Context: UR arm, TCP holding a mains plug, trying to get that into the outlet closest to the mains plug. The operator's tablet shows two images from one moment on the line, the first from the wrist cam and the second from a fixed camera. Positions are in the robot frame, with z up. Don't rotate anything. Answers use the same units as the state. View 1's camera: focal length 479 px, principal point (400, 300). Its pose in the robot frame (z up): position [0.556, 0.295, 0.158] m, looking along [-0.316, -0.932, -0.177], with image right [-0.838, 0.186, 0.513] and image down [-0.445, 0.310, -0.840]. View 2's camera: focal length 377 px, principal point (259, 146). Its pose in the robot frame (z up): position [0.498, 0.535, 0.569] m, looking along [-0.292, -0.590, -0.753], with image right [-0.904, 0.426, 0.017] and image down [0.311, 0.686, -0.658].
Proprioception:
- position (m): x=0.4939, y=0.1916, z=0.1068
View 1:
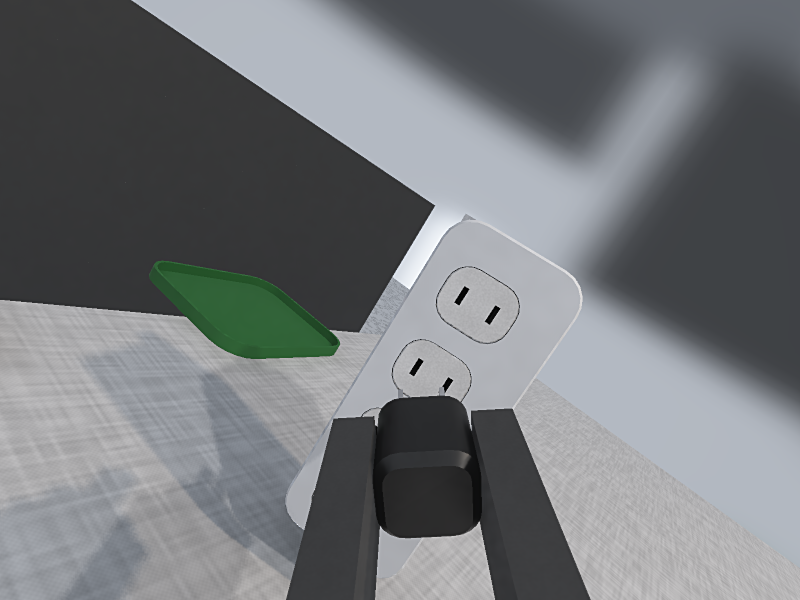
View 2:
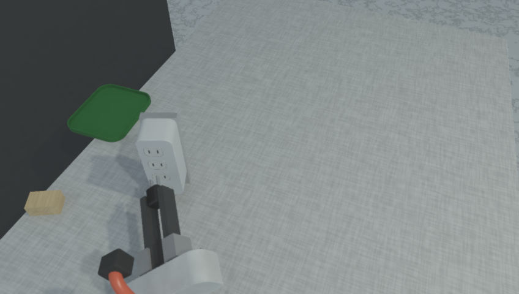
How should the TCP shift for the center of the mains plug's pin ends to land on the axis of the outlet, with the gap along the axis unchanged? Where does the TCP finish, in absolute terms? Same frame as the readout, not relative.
x=0.4939, y=0.1916, z=0.1068
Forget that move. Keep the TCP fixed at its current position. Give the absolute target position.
x=0.4939, y=0.1916, z=0.1068
